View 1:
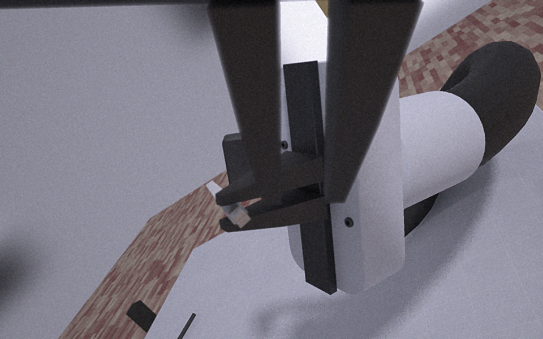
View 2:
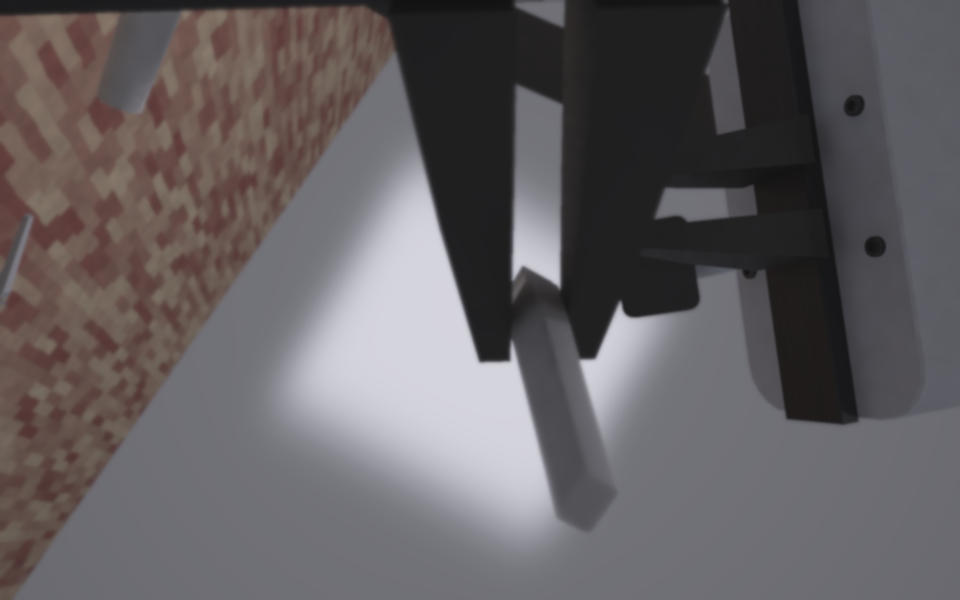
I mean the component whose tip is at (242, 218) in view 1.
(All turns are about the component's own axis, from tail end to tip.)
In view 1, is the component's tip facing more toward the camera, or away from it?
Toward
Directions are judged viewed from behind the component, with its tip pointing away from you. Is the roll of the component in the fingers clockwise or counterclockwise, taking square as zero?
Clockwise
